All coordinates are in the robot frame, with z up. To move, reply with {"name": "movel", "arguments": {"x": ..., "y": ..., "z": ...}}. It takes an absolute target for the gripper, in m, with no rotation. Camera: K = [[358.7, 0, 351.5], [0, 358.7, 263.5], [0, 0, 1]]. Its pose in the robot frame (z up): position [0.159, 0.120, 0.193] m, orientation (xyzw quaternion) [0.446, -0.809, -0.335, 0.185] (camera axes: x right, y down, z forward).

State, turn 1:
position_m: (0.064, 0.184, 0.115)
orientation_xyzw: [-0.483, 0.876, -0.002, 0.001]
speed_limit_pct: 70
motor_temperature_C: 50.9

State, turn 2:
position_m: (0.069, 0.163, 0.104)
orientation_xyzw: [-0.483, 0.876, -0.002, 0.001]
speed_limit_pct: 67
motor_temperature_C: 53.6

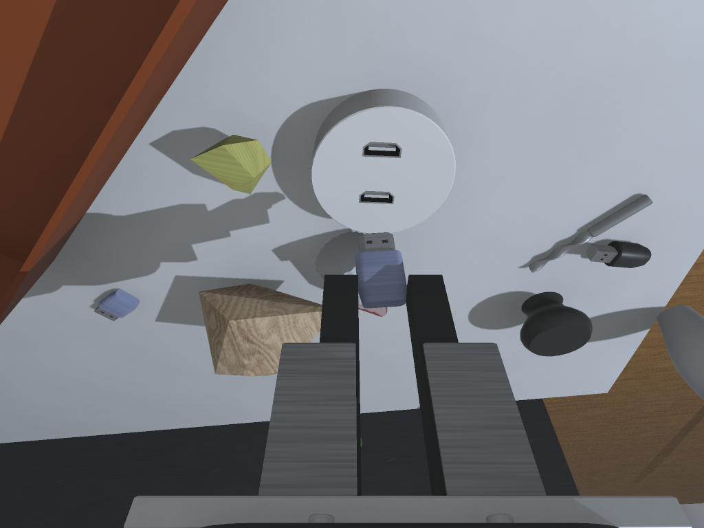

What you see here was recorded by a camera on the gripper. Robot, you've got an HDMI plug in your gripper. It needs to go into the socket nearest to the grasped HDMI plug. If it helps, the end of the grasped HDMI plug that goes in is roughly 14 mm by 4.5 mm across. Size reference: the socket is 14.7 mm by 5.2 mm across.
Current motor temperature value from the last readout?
53.6 C
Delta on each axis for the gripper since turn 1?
(0.005, -0.021, -0.011)
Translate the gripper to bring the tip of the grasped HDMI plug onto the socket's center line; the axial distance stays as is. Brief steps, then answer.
Now at (0.069, 0.163, 0.104)
Move by (-0.001, -0.001, 0.000)
x: 0.069 - 0.001 = 0.068
y: 0.163 - 0.001 = 0.162
z: 0.104 + 0.000 = 0.104
Answer: {"name": "movel", "arguments": {"x": 0.068, "y": 0.162, "z": 0.104}}
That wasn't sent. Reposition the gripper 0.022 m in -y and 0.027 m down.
{"name": "movel", "arguments": {"x": 0.069, "y": 0.141, "z": 0.077}}
